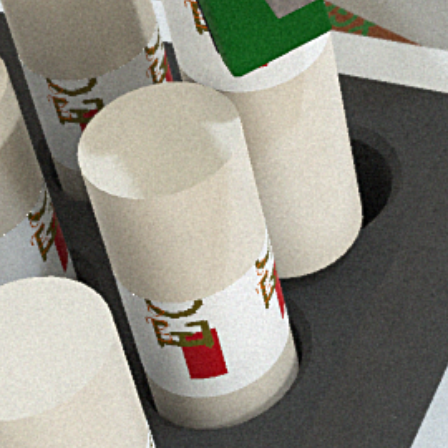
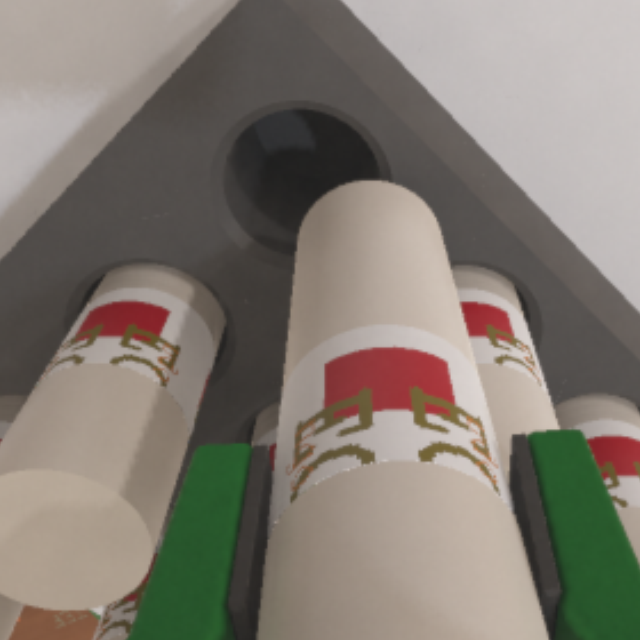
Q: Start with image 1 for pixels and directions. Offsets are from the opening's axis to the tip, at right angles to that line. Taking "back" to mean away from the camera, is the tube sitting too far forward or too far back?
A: too far forward
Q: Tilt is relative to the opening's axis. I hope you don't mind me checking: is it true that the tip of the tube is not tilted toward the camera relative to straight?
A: Yes
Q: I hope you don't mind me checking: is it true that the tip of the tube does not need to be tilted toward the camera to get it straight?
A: No
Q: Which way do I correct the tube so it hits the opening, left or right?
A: right
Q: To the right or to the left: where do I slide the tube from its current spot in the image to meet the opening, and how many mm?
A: To the right, 6 mm
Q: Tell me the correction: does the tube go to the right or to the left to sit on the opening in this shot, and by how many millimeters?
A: To the right, 6 millimeters
